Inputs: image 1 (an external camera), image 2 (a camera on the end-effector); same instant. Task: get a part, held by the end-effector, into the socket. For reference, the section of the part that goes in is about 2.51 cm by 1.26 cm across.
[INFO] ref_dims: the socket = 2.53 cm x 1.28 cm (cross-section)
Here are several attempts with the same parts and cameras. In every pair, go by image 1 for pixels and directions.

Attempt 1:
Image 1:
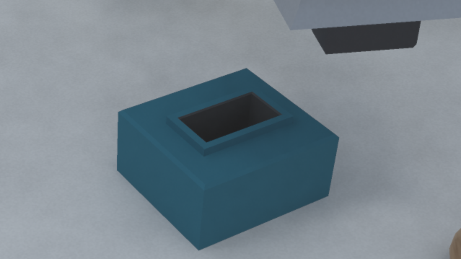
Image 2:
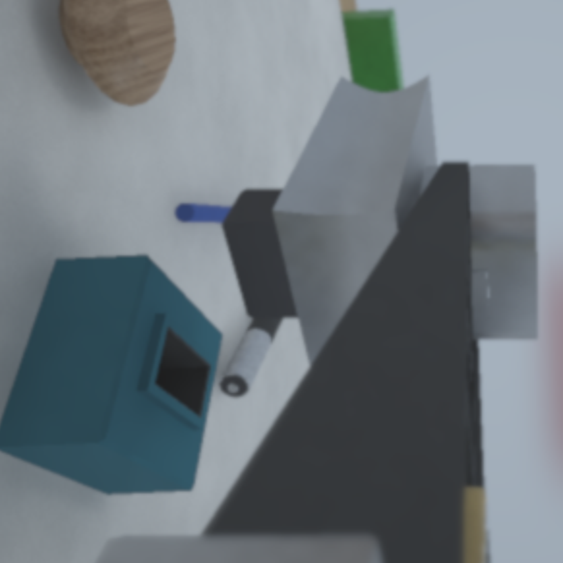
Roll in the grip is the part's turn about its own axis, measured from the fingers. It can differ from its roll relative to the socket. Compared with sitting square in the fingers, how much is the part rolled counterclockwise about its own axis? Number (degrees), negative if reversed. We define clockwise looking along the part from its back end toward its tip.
0.0
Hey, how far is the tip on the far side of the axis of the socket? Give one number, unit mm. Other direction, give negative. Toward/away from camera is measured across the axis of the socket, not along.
+11.3
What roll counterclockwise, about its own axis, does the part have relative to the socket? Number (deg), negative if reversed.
-24.5

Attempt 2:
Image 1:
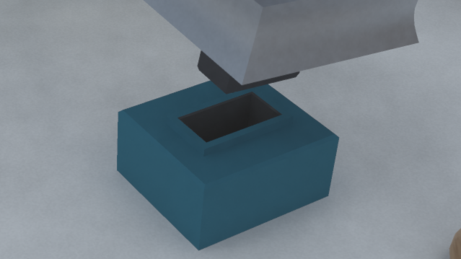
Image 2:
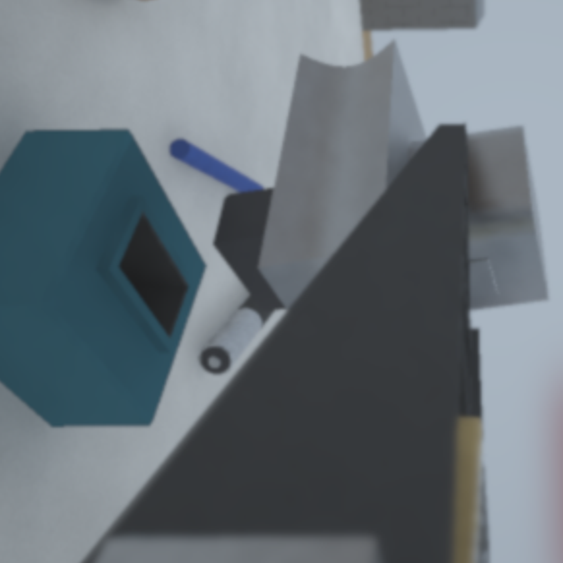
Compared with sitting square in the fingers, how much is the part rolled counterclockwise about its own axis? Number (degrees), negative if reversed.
+16.3
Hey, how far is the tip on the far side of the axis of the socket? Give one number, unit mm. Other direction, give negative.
-4.0
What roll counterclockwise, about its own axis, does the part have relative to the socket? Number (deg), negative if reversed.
+0.7

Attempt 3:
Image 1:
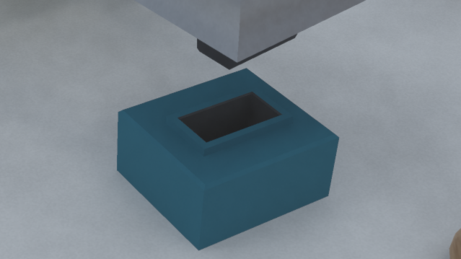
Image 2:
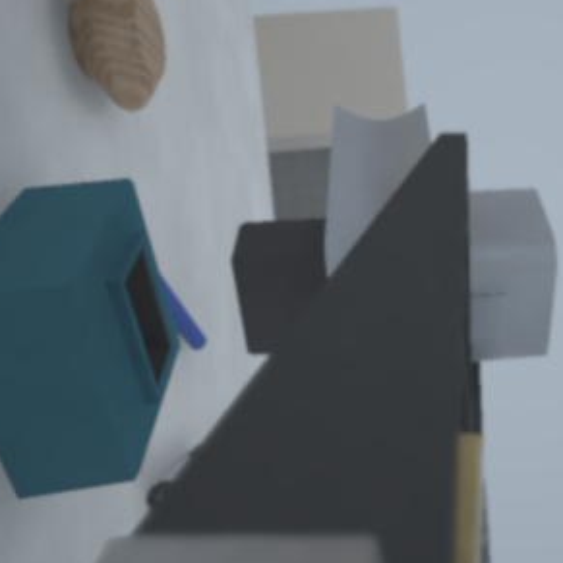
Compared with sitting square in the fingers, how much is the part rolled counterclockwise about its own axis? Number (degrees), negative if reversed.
0.0
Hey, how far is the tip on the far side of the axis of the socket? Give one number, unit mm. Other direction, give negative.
+5.5
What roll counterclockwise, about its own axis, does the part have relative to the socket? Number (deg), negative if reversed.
+5.2

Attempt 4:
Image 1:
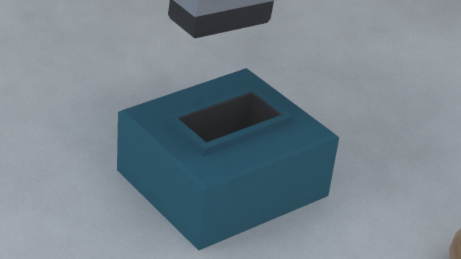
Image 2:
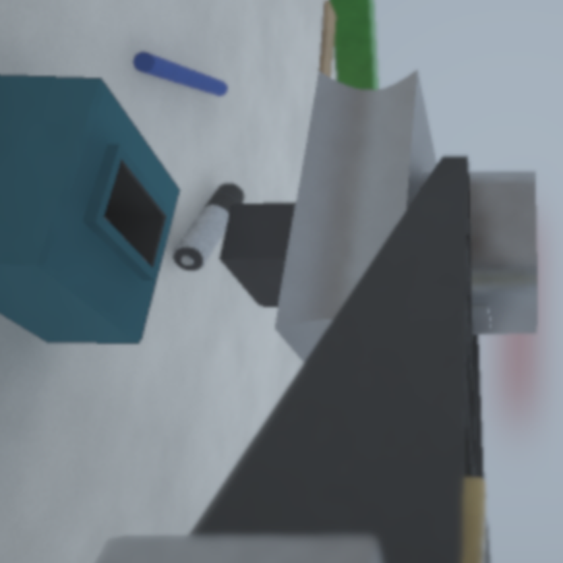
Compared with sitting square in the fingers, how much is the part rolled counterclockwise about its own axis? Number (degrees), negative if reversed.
+26.7
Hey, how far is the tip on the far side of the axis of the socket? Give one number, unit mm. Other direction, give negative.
+8.0
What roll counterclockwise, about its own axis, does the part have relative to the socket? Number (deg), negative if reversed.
-1.7
